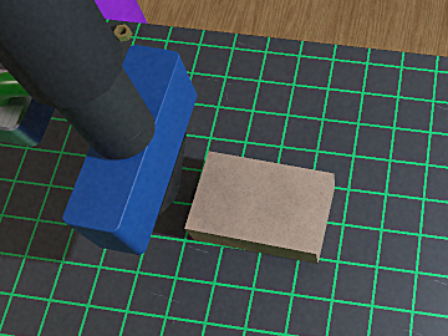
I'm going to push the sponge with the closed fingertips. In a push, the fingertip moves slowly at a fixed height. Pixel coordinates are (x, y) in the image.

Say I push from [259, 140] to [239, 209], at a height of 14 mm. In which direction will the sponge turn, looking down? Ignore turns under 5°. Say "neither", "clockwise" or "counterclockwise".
counterclockwise
